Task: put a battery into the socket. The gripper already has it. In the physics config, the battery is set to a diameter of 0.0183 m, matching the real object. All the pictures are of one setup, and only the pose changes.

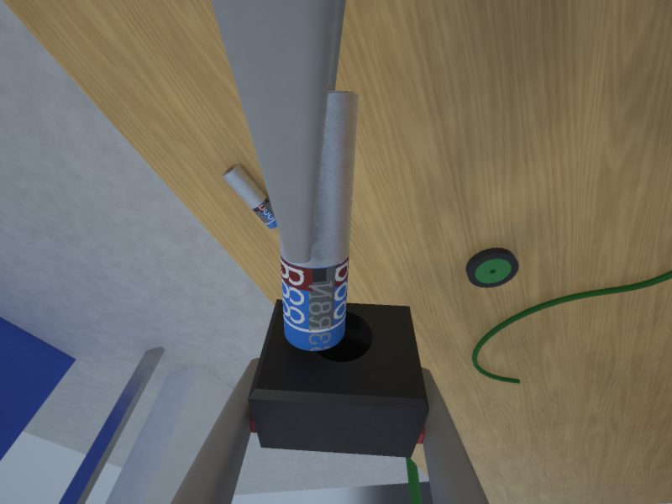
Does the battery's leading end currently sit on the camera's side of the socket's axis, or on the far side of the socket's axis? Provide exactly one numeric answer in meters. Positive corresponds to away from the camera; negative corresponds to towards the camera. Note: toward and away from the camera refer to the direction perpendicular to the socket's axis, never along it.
-0.0002
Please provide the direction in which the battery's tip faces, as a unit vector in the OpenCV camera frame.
[-0.03, 0.89, 0.45]

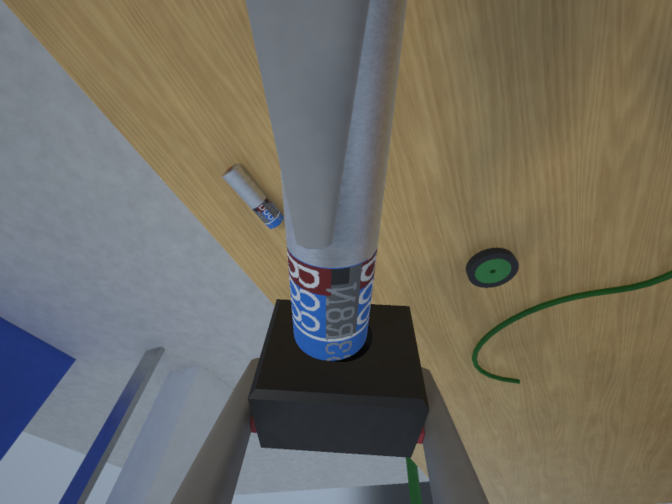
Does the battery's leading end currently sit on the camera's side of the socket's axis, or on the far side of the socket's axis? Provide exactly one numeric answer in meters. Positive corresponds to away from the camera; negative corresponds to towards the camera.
-0.0117
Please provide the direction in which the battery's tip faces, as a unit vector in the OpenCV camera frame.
[-0.02, 0.82, 0.57]

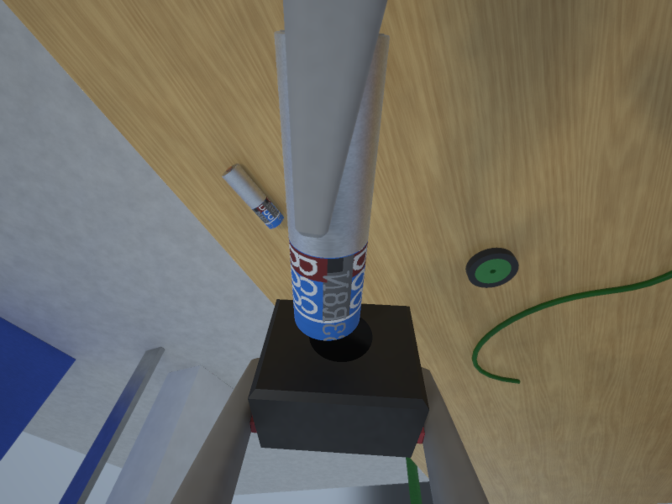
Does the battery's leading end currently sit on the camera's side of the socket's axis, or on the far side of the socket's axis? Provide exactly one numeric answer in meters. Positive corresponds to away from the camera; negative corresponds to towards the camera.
-0.0029
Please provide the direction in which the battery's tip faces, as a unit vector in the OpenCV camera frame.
[-0.03, 0.81, 0.59]

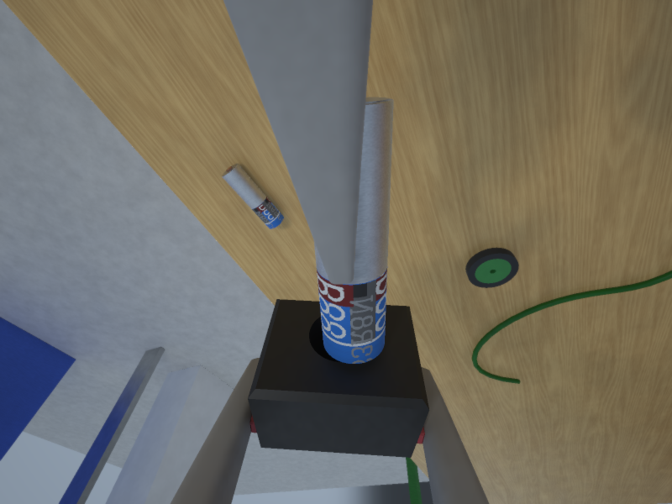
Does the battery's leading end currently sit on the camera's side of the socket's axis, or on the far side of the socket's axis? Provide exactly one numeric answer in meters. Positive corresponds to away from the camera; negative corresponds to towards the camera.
-0.0029
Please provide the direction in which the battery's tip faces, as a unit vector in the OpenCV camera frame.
[0.05, 0.87, 0.49]

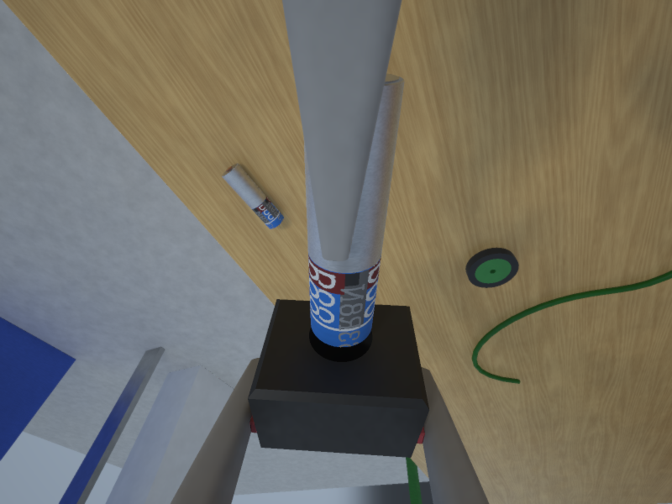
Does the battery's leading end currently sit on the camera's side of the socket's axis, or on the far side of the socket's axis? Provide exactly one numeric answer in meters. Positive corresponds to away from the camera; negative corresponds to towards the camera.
0.0000
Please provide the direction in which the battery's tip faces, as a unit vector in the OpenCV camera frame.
[-0.02, 0.81, 0.59]

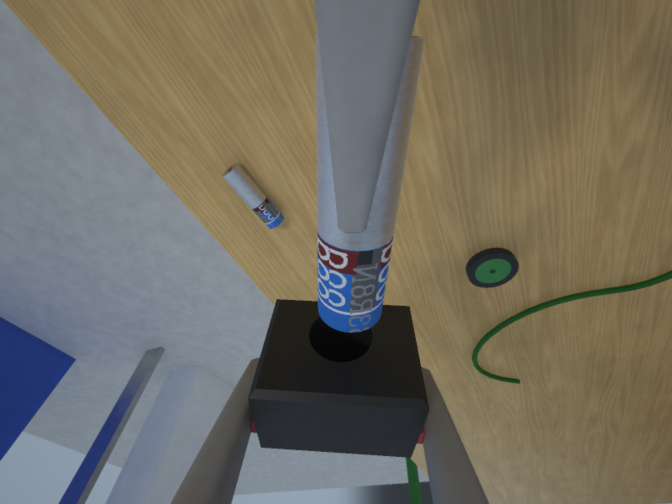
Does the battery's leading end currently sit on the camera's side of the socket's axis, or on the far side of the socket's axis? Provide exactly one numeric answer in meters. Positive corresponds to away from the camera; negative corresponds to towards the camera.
+0.0002
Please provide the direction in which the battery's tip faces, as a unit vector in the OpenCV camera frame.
[-0.03, 0.81, 0.58]

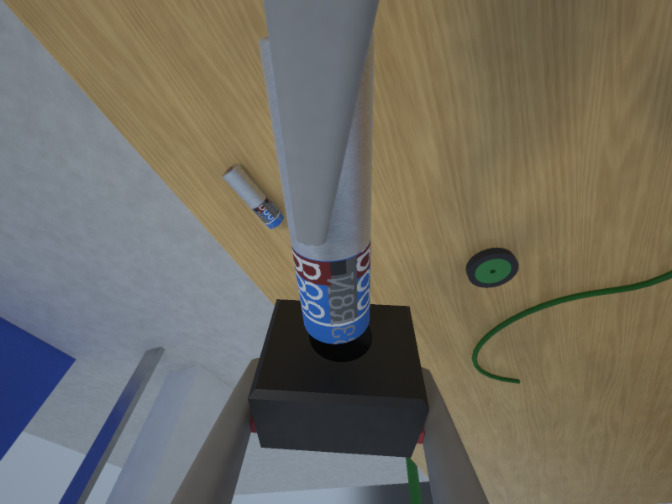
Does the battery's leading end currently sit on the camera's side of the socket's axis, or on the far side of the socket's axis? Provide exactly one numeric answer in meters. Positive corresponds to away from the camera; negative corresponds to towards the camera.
-0.0039
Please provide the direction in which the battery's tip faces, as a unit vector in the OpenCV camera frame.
[0.05, 0.81, 0.58]

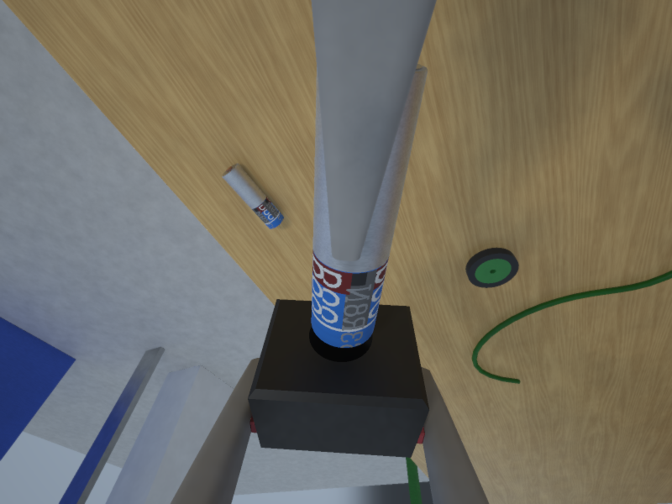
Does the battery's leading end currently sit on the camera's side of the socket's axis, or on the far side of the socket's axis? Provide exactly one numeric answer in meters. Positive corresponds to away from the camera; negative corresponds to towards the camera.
-0.0019
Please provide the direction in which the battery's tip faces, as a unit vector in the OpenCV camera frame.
[-0.06, 0.80, 0.60]
